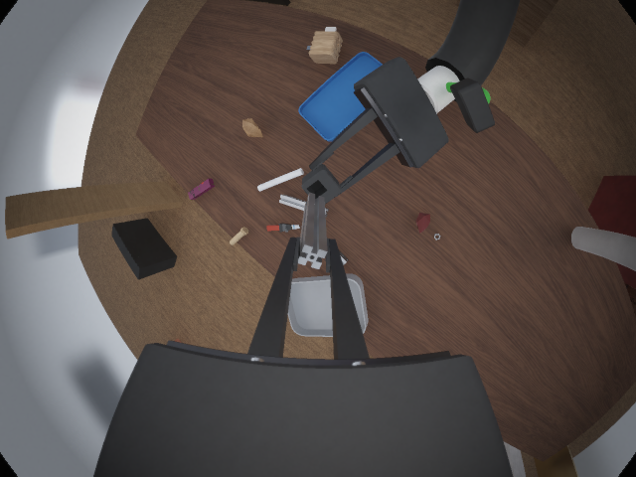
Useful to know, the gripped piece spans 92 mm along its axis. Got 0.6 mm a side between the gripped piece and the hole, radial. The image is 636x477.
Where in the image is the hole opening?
[316, 189]
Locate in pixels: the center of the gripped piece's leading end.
[314, 201]
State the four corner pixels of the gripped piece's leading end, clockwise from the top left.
[309, 192], [324, 197], [318, 210], [304, 205]
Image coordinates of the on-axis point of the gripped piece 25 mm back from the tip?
[313, 212]
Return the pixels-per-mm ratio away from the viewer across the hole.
0.9
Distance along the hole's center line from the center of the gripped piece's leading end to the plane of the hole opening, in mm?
Hard to tell from this far: about 4 to 31 mm. A closer look would settle it.
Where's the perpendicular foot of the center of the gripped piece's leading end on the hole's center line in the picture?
[318, 200]
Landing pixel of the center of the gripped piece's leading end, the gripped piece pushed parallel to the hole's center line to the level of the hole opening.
[313, 190]
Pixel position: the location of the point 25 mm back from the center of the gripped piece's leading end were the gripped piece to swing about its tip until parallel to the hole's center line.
[315, 214]
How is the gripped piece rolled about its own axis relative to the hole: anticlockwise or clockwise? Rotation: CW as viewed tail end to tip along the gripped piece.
Anticlockwise
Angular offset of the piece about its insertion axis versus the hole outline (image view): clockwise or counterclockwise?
counterclockwise
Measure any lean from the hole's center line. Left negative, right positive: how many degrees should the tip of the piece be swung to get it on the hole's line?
-3°
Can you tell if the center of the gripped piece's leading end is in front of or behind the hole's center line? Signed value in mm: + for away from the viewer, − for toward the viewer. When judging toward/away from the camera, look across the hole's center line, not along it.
0.8
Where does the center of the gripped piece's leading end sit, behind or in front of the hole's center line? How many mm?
Behind, 0.8 mm
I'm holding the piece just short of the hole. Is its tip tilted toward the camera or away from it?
Away from the camera.
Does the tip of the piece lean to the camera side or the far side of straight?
It leans to the far side, by 4°.
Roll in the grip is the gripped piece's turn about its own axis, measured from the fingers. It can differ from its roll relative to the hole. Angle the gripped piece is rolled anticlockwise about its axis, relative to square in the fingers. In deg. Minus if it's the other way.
-18
